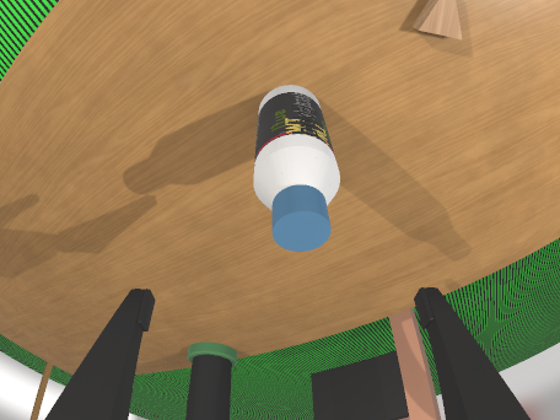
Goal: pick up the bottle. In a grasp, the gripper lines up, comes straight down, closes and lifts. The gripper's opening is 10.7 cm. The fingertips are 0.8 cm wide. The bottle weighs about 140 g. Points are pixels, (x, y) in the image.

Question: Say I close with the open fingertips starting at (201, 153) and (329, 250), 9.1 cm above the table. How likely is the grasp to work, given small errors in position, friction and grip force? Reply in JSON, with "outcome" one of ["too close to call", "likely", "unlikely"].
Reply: {"outcome": "unlikely"}
